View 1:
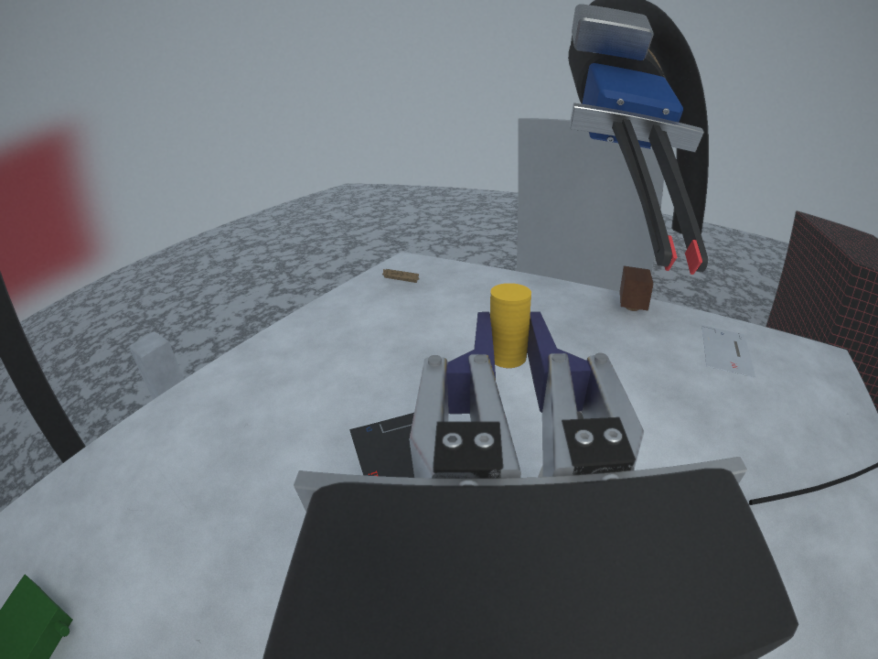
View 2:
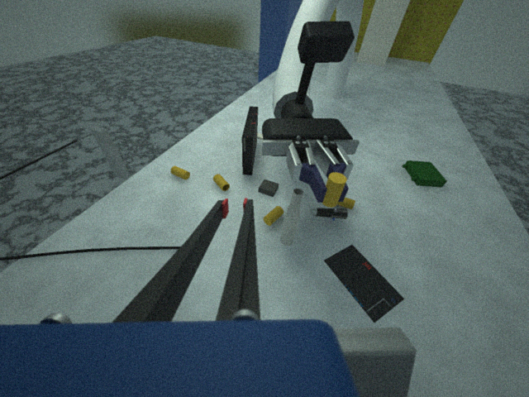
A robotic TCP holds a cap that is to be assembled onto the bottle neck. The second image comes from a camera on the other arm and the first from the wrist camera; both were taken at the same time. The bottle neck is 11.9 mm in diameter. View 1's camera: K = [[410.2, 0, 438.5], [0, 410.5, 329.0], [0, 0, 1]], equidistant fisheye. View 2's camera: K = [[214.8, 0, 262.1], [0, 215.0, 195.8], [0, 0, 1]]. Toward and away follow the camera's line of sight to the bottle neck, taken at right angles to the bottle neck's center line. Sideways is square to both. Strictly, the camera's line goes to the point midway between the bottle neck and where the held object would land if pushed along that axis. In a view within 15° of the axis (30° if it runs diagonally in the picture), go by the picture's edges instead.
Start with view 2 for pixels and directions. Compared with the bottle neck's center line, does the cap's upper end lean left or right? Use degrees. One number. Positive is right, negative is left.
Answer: -0.6

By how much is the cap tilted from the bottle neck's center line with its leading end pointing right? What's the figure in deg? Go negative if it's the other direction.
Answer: 0.6

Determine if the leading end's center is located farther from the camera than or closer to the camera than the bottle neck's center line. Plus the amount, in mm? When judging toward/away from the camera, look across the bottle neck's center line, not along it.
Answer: 14 mm closer
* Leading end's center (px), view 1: x=507, y=357
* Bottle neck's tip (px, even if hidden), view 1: x=571, y=416
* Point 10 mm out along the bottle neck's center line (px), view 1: x=575, y=397
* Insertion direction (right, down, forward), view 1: [0.05, 0.86, 0.50]
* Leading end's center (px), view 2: x=328, y=201
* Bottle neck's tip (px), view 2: x=298, y=191
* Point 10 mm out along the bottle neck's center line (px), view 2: x=299, y=184
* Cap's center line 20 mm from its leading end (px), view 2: x=334, y=187
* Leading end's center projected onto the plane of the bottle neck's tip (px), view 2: x=326, y=208
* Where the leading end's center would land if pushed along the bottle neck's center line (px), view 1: x=506, y=377
